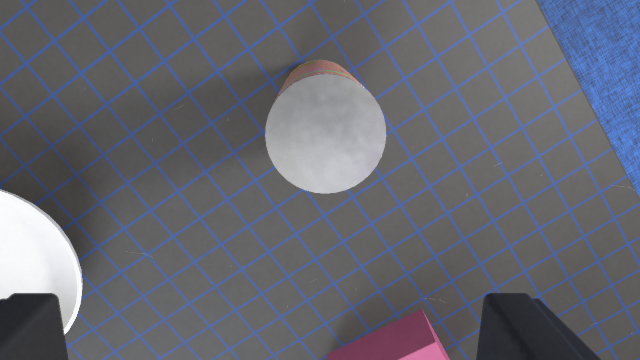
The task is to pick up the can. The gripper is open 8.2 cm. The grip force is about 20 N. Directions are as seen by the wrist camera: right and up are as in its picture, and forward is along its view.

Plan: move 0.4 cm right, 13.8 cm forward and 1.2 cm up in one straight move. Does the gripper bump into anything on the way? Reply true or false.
false
